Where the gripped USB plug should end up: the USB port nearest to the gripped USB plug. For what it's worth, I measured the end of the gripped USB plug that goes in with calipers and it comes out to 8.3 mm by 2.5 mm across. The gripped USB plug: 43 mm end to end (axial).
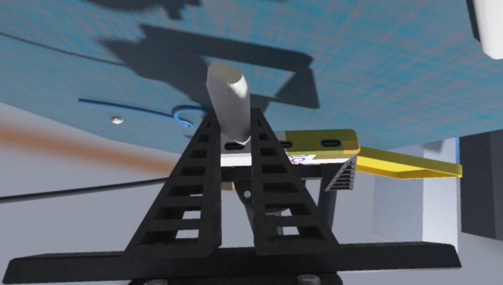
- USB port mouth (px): [234, 146]
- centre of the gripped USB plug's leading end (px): [237, 139]
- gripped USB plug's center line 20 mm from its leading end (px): [233, 117]
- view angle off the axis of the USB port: 21°
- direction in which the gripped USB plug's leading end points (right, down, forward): [0.02, 0.38, 0.93]
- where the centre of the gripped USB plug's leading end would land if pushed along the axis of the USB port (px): [238, 145]
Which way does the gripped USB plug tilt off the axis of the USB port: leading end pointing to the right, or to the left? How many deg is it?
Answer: right, 1°
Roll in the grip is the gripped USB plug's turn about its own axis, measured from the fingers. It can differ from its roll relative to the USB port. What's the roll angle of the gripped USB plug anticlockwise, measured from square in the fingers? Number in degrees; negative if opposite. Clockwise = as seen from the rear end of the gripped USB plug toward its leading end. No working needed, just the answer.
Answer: -31
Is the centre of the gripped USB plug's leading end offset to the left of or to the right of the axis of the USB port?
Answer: right
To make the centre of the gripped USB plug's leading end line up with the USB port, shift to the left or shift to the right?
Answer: left
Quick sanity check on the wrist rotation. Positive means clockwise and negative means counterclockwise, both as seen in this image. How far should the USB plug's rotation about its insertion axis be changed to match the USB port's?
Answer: -31°
